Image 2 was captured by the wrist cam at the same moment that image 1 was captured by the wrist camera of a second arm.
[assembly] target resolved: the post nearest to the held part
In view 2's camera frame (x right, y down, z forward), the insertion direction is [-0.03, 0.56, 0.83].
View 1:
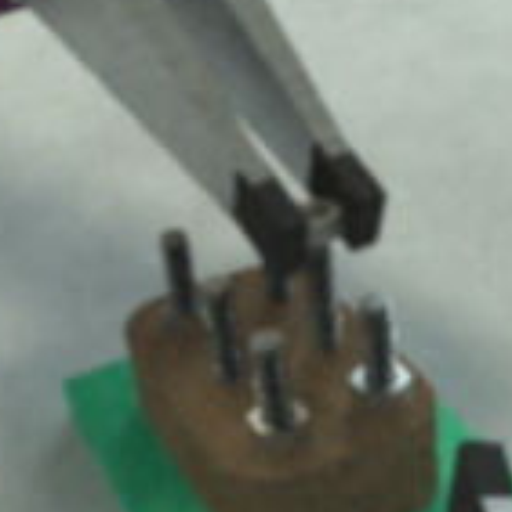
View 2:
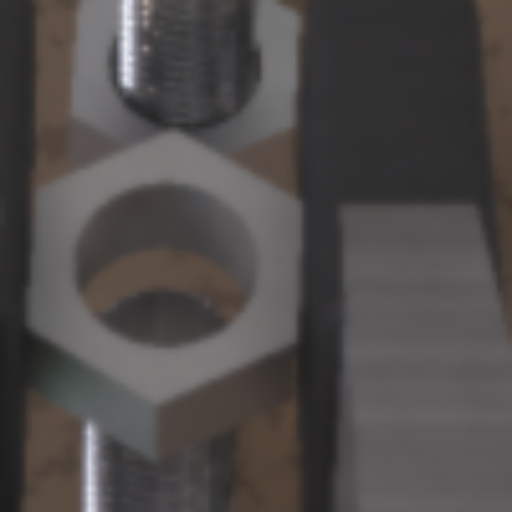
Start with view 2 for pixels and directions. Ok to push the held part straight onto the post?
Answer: Yes. It's lined up and straight, so push it straight on.
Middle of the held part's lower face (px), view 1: (314, 236)
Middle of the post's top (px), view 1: (316, 248)
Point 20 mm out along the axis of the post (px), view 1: (306, 152)
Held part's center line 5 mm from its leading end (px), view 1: (312, 212)
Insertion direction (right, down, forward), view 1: [0.13, 0.81, 0.58]
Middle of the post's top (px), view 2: (161, 354)
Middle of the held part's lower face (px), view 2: (163, 329)
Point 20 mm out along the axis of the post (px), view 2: (170, 86)
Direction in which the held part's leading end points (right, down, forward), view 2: [-0.03, 0.56, 0.83]
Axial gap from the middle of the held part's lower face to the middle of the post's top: 3 mm
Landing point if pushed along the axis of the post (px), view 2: (162, 362)
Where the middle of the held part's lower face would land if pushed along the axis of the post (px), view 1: (315, 248)
